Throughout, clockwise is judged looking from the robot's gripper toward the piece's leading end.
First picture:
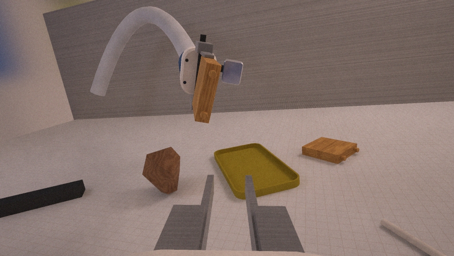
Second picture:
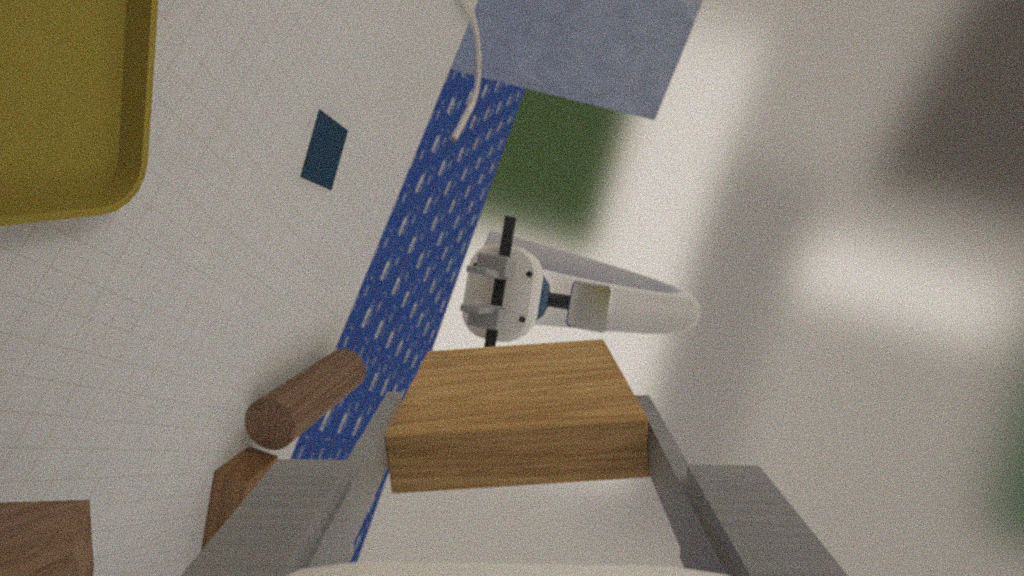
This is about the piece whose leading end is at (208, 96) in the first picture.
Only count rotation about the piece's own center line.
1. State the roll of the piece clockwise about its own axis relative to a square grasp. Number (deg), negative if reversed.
-5
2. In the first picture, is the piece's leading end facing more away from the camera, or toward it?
toward
